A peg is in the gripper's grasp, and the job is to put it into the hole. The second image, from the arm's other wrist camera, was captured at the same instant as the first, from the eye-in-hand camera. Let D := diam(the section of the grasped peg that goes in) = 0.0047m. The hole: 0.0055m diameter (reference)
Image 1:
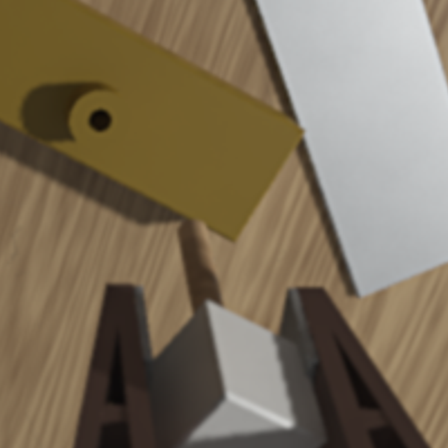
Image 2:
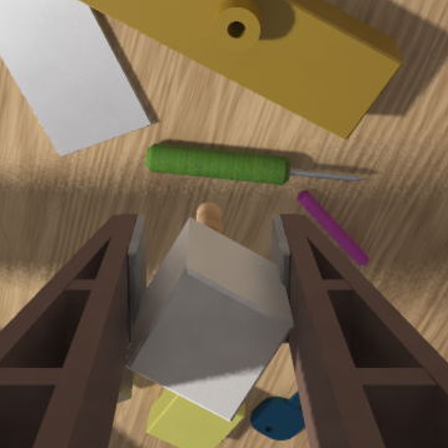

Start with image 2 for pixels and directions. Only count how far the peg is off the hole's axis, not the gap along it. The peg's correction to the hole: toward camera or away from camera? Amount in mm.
Toward camera, 4 mm.
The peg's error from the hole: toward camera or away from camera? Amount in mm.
Away from camera, 4 mm.
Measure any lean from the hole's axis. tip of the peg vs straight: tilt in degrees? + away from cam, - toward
+16.3°
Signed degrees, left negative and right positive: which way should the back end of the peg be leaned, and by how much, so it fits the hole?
-2.8°
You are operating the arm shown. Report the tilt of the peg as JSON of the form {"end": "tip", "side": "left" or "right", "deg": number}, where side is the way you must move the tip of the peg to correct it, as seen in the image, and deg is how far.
{"end": "tip", "side": "right", "deg": 2.8}
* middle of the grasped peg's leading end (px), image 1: [191, 231]
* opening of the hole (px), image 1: [100, 120]
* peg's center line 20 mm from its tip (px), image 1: [208, 310]
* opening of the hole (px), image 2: [236, 29]
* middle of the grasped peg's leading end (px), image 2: [209, 213]
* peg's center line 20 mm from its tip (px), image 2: [209, 255]
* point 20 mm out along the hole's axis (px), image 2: [232, 56]
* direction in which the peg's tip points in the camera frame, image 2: [0.00, -0.19, 0.98]
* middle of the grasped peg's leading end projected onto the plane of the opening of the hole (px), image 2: [233, 40]
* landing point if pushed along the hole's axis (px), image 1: [104, 105]
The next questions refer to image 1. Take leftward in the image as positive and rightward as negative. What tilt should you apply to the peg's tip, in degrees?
4.6°
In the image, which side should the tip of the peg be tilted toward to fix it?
Left
